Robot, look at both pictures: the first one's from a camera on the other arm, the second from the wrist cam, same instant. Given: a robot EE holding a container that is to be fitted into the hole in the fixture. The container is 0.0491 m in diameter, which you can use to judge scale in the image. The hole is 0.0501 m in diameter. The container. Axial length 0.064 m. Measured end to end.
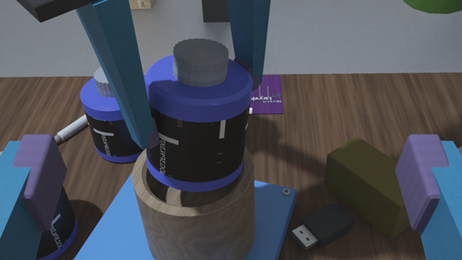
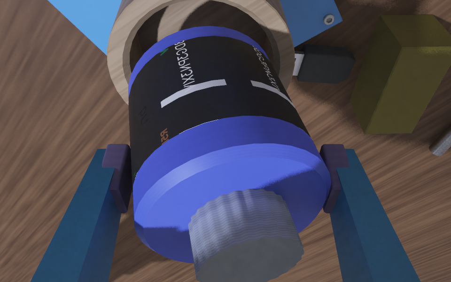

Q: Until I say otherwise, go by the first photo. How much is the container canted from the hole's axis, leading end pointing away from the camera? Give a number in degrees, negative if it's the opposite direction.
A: -5

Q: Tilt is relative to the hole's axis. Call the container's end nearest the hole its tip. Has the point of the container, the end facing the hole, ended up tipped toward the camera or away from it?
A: Toward the camera

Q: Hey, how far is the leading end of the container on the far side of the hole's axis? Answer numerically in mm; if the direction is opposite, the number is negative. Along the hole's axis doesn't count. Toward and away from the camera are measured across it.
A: -2.6

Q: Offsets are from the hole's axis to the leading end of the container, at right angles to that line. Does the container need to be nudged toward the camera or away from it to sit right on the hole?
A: Away from it

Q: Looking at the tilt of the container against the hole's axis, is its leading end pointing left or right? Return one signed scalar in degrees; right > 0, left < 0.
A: -8

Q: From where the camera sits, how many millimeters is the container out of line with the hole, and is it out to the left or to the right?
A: 1.2 mm, to the right

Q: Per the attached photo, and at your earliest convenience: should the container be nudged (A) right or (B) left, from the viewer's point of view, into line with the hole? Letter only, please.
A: B
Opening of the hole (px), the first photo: (193, 168)
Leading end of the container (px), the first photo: (194, 162)
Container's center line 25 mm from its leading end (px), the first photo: (197, 122)
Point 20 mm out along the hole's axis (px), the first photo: (189, 139)
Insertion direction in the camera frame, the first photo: [0.05, 0.76, 0.65]
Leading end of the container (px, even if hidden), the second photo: (202, 89)
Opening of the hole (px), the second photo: (202, 72)
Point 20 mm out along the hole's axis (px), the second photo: (202, 111)
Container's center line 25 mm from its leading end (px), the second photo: (216, 141)
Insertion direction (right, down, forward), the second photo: [-0.04, -0.73, 0.68]
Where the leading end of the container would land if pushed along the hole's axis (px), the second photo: (202, 78)
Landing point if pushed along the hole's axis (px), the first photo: (195, 171)

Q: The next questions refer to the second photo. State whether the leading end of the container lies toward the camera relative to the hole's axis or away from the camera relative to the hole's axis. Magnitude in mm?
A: 2.9 mm away
